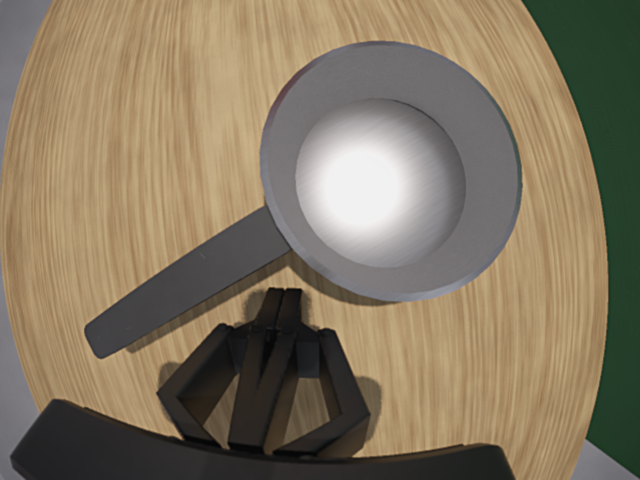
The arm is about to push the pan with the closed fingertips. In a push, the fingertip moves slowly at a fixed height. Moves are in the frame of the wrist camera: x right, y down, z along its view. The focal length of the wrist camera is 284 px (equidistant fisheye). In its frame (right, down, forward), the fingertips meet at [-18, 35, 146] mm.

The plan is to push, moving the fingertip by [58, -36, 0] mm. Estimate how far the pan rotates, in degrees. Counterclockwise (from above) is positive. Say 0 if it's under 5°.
30
